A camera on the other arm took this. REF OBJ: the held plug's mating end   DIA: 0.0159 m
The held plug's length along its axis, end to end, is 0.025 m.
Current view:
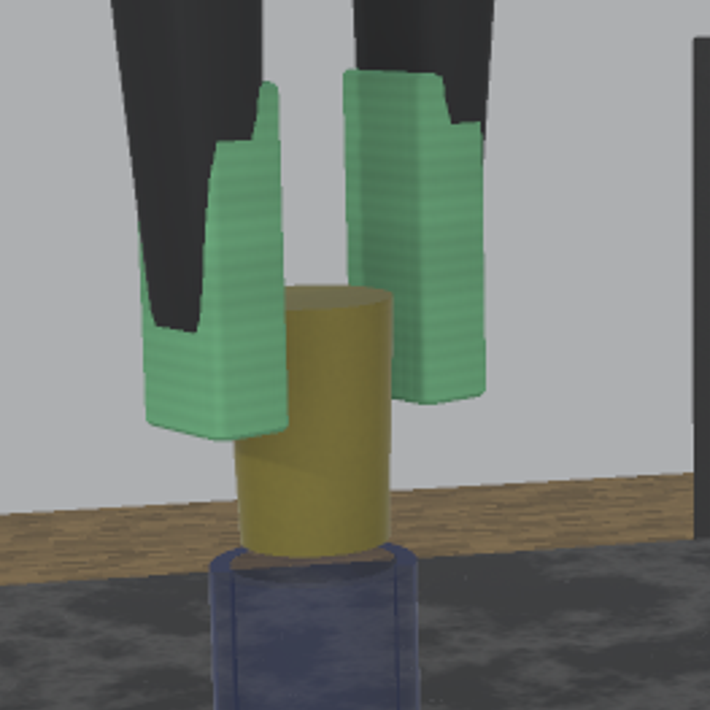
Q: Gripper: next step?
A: It's lined up and straight, so push it straight in.

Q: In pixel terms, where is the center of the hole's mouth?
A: (313, 561)

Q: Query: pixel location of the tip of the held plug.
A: (315, 538)

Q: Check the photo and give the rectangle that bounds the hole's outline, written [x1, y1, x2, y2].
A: [229, 541, 396, 583]

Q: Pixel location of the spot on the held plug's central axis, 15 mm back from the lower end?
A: (310, 392)

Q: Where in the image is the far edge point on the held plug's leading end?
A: (314, 521)

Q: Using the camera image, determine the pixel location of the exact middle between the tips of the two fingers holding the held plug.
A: (320, 409)

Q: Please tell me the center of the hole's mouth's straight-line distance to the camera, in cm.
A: 25.5 cm

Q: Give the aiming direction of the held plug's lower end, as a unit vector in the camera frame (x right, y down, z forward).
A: [0.01, 0.99, 0.17]

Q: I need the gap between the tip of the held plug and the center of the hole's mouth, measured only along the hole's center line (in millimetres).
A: 2.5

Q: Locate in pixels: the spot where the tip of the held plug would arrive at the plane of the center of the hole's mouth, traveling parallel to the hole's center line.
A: (316, 562)

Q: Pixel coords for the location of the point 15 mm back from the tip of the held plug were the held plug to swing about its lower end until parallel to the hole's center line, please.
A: (311, 392)
